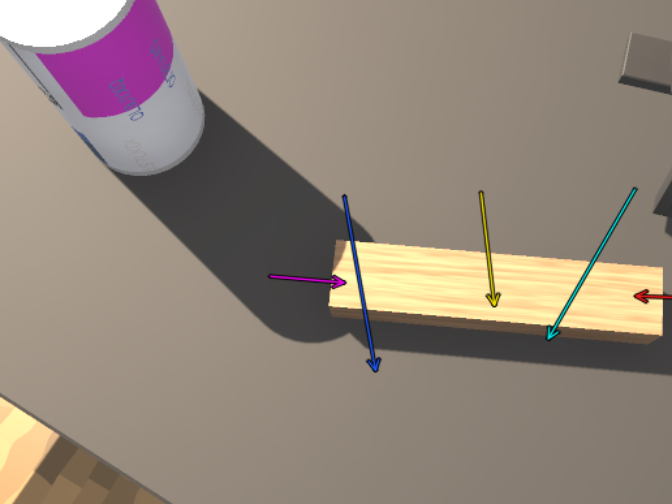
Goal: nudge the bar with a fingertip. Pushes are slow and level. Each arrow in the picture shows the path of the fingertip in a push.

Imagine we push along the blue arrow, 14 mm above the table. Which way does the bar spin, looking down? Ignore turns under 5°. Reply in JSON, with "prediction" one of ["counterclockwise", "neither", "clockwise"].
{"prediction": "counterclockwise"}
